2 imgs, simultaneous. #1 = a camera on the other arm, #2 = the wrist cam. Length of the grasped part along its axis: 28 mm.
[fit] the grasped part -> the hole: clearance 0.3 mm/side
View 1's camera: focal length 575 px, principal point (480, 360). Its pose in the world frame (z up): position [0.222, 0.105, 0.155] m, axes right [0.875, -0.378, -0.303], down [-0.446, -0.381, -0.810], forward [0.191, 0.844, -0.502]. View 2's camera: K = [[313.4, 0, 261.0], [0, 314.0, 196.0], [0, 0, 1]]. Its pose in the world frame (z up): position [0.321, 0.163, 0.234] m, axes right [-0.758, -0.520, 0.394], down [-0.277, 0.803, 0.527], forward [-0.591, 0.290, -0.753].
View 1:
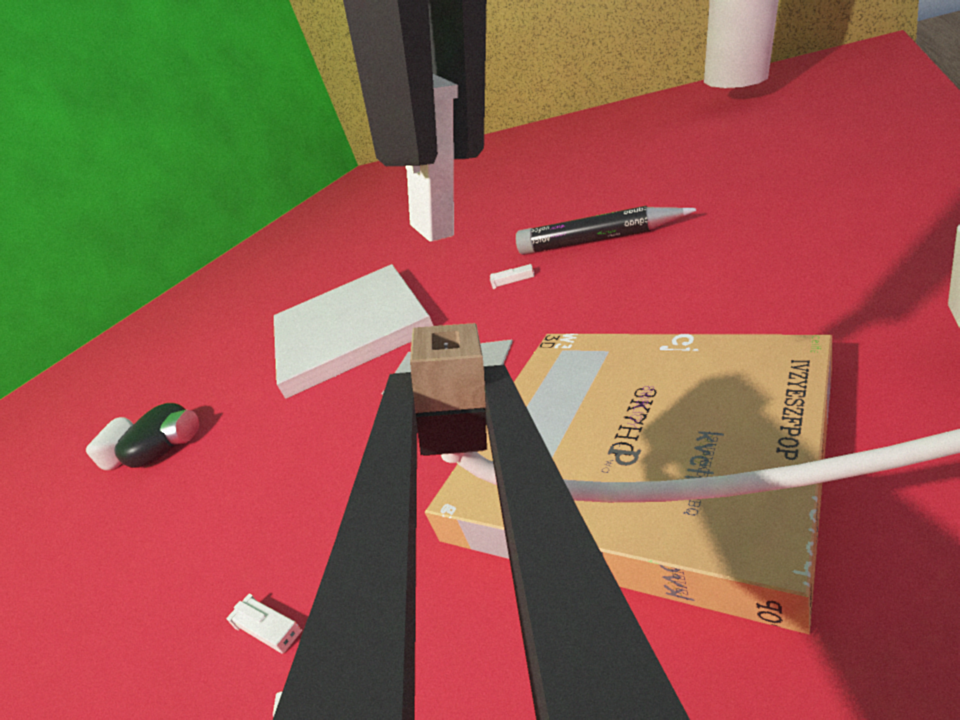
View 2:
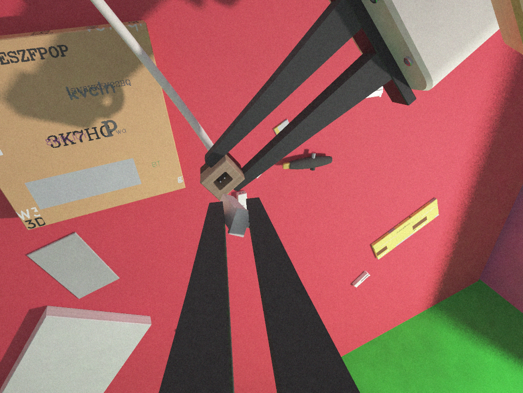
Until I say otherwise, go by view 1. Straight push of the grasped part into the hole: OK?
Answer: Not yet. Swing the grasped part's rear end 3° to the left and 14° away from the viewer, pivoting on its tip. Turn it 27° clockwise, as seen from its rear end. Move the grasped part 1 mm to the right and 1 mm toward the viewer. Then push it straight in.

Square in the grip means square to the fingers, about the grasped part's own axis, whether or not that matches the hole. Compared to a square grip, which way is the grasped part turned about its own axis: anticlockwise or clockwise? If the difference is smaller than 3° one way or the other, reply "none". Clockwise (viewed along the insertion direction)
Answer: Clockwise
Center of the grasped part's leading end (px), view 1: (431, 230)
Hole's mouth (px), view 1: (445, 340)
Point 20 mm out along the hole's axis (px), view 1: (438, 249)
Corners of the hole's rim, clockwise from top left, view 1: (431, 332), (458, 330), (460, 348), (431, 350)
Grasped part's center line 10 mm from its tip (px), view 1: (430, 182)
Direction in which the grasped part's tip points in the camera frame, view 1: [-0.02, 0.78, 0.63]
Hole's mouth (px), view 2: (222, 181)
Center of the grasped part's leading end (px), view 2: (225, 203)
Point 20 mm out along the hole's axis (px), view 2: (225, 197)
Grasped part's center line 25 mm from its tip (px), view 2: (238, 220)
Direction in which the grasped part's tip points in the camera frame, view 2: [-0.31, -0.23, 0.92]
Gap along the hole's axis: 24 mm
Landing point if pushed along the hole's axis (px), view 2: (222, 183)
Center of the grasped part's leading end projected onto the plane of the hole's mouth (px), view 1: (440, 338)

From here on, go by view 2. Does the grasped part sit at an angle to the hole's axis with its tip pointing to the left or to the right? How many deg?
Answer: Left, 9°

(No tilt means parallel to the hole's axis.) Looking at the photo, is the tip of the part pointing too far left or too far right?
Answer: It's pointing too far left.
